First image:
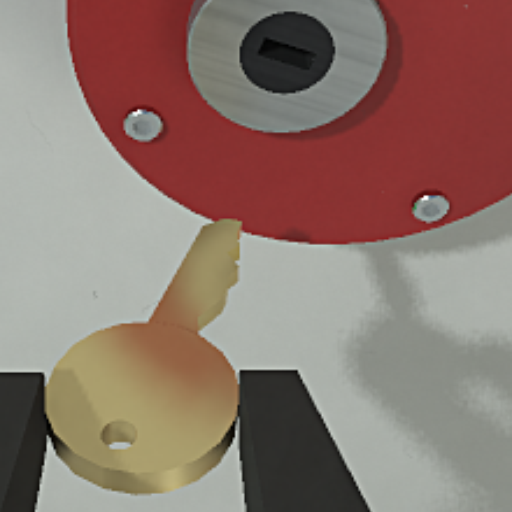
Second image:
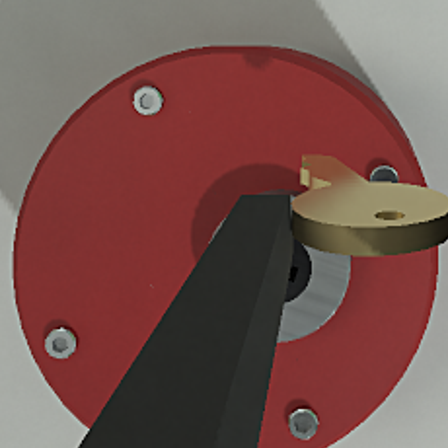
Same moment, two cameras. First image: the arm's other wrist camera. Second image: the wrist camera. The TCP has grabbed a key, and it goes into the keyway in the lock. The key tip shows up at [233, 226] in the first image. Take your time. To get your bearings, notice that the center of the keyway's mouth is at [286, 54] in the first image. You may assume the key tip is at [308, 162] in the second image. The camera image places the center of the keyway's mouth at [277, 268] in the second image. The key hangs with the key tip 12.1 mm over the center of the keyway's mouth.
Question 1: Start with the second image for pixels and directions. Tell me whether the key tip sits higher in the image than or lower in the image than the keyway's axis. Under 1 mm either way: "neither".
higher
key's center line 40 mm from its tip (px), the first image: [127, 429]
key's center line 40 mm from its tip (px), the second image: [383, 224]
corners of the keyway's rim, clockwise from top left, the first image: [264, 37], [316, 53], [308, 70], [256, 54]
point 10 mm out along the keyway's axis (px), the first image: [293, 92]
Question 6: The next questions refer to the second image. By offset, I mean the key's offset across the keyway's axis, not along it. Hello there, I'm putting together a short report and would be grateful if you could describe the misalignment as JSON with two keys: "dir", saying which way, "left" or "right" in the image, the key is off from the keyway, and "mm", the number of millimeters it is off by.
{"dir": "right", "mm": 7.1}
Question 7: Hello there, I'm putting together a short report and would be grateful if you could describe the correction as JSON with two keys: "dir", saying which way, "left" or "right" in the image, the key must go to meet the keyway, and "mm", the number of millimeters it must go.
{"dir": "left", "mm": 7.1}
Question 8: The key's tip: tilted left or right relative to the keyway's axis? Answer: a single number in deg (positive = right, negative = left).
-20
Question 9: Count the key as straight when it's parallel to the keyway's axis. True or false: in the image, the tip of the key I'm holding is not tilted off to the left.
False
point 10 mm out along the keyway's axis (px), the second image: [269, 284]
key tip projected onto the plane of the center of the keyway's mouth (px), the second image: [313, 152]
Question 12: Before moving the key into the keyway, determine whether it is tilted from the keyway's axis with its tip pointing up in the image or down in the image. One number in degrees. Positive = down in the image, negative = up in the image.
-4
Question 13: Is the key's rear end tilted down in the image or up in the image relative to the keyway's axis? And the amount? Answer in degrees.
down, 4°
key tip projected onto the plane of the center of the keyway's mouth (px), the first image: [231, 176]
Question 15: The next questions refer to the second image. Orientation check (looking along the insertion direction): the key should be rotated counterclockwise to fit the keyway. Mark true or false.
False
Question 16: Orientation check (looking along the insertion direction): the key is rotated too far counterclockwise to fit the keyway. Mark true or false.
True
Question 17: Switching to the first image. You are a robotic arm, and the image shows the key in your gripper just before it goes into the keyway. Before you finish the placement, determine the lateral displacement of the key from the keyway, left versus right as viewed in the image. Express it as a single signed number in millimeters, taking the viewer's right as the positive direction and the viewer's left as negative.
-10.2 mm
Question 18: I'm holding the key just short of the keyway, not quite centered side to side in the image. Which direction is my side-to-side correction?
Rightward.
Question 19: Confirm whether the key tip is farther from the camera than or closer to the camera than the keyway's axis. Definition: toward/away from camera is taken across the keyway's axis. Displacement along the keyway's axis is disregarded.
farther
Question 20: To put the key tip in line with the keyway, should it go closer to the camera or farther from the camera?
closer
